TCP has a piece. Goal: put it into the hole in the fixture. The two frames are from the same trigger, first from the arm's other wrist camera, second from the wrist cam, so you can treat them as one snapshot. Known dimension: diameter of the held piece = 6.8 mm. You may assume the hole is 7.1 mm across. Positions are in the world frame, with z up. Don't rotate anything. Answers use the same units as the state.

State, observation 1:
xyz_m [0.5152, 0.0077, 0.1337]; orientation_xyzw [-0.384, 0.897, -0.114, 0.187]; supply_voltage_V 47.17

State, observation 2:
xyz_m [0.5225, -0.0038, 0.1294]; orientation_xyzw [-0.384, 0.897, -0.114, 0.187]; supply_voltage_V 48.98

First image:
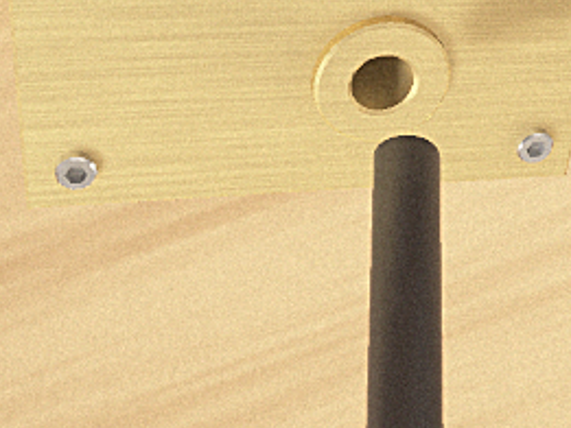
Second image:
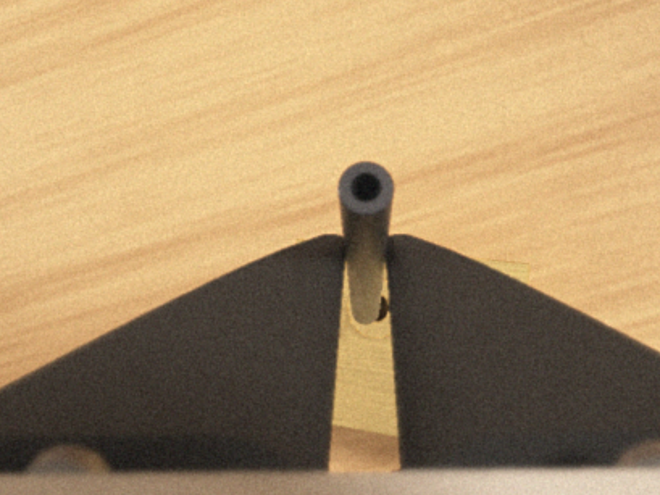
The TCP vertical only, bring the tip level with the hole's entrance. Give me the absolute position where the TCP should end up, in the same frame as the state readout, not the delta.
[0.5225, -0.0038, 0.1164]

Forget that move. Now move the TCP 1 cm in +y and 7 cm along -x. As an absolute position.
[0.4525, 0.0062, 0.1294]

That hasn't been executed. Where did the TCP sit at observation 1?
[0.5152, 0.0077, 0.1337]
